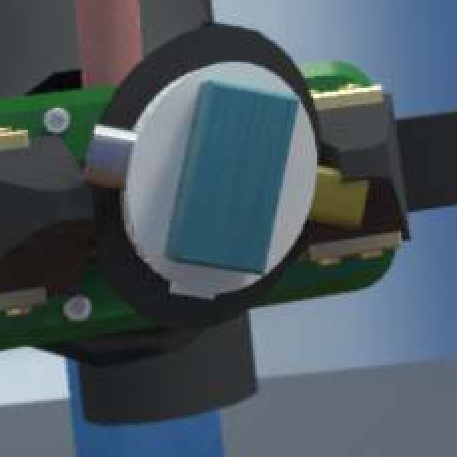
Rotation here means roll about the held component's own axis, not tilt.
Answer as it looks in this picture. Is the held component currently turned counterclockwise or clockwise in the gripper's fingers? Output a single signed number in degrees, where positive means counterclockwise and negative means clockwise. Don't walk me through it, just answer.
-18

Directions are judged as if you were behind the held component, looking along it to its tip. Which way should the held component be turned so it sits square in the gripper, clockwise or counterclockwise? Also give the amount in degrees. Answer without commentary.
18 degrees clockwise

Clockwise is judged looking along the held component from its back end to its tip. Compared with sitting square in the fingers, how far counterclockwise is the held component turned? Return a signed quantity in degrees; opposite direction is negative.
18
